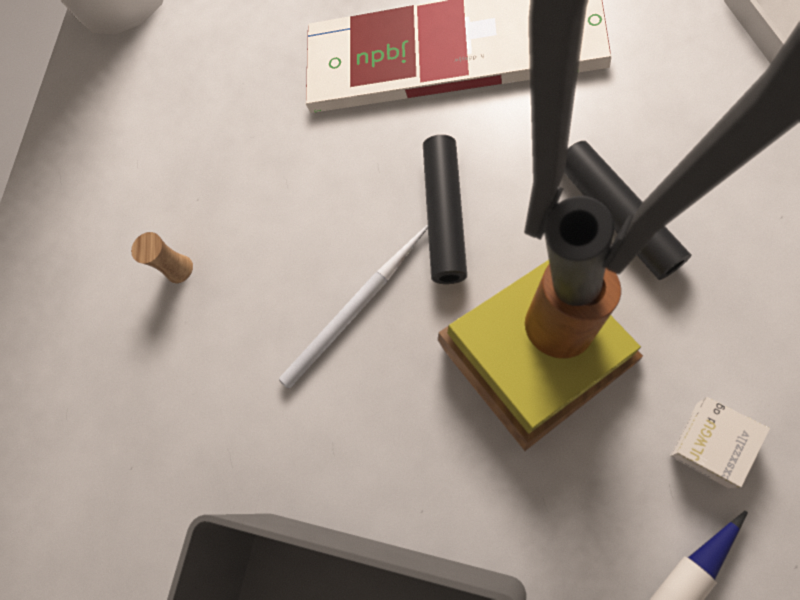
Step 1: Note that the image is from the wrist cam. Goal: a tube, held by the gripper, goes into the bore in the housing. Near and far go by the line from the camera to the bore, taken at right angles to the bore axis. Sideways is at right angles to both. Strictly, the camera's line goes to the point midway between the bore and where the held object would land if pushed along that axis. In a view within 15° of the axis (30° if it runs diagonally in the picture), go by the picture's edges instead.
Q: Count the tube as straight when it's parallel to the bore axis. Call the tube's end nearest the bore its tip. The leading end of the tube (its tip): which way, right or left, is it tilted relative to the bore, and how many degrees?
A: Right, 5°

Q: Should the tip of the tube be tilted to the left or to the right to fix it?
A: The tip should be tilted to the left.

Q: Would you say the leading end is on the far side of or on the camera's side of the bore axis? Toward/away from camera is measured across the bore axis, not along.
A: Camera's side

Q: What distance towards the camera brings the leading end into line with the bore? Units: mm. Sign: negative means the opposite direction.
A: -3

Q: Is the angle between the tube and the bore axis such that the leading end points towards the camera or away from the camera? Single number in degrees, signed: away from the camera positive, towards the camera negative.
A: 23

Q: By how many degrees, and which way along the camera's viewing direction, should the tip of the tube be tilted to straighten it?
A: 23° toward the camera
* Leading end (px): (577, 282)
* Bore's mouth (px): (582, 284)
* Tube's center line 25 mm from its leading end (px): (577, 269)
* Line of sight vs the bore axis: 33°
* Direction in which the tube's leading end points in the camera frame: [0.26, 0.17, 0.95]
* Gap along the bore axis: 4 mm
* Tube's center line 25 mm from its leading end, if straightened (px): (594, 250)
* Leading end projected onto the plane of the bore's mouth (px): (574, 287)
